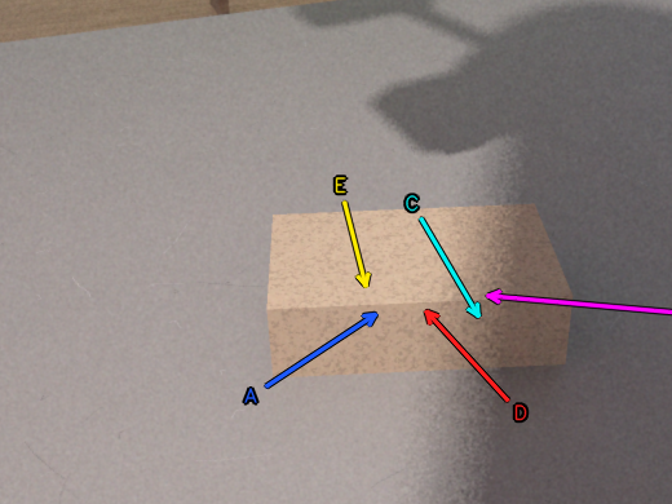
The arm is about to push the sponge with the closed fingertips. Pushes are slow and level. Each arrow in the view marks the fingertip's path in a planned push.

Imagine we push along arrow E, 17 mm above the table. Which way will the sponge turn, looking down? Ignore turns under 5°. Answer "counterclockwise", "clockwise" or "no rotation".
counterclockwise
